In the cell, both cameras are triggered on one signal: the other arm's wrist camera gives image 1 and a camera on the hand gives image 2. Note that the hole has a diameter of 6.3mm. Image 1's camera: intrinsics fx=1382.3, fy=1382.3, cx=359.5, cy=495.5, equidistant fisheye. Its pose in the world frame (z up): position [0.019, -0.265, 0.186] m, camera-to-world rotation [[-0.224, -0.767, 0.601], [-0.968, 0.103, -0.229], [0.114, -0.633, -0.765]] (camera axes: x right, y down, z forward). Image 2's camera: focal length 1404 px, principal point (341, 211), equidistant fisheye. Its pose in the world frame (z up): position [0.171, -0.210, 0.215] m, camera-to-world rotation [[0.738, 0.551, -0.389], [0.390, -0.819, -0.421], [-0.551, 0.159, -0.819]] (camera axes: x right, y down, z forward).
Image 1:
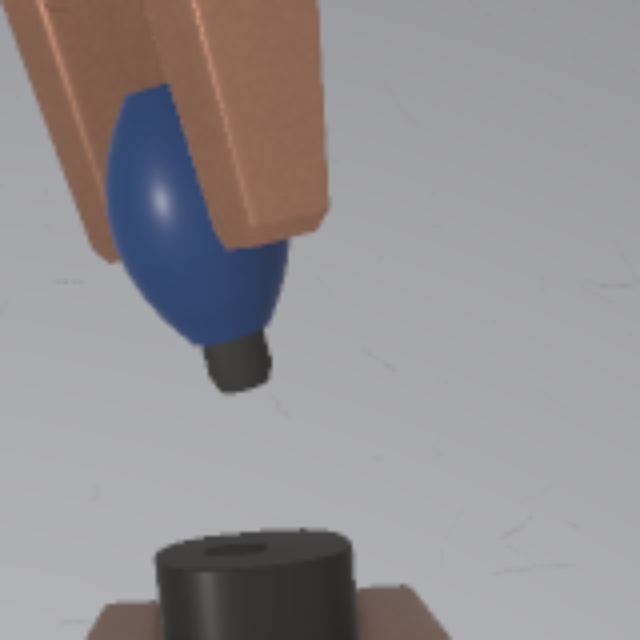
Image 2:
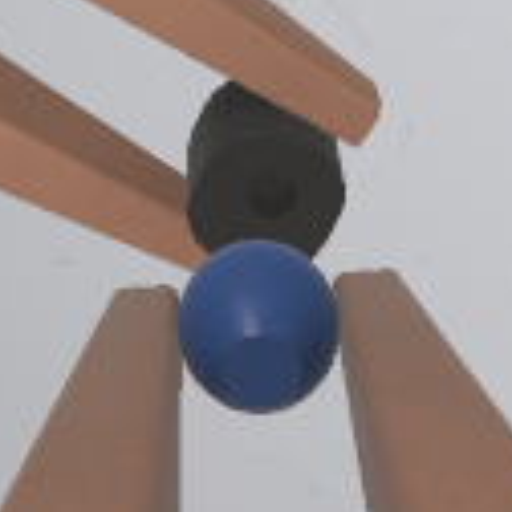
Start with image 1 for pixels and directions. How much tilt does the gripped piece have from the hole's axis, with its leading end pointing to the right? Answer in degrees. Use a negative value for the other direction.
11

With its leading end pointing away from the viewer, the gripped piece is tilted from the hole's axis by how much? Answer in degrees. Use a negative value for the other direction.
7

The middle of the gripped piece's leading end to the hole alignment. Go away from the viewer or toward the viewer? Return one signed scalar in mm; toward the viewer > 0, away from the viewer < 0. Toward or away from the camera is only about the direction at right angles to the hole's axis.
-1.9

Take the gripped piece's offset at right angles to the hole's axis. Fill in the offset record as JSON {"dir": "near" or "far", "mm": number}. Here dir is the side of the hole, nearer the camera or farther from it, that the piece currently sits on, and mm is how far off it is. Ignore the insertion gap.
{"dir": "near", "mm": 1.9}
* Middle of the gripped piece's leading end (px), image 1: (245, 385)
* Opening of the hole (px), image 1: (235, 549)
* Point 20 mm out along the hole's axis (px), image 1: (219, 341)
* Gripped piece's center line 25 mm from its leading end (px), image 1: (174, 125)
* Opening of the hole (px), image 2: (272, 195)
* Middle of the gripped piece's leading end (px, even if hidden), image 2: (254, 270)
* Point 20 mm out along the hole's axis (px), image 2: (281, 283)
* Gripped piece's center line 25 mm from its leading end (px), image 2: (260, 355)
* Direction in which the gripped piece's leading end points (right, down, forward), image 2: [-0.08, -0.28, 0.96]
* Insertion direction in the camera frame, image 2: [-0.09, -0.49, 0.87]
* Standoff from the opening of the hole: 15.8 mm
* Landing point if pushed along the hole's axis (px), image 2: (249, 202)
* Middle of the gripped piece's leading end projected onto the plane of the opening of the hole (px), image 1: (258, 551)

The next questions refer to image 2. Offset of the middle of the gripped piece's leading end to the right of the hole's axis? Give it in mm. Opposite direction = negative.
-2.8

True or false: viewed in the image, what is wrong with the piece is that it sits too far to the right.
False
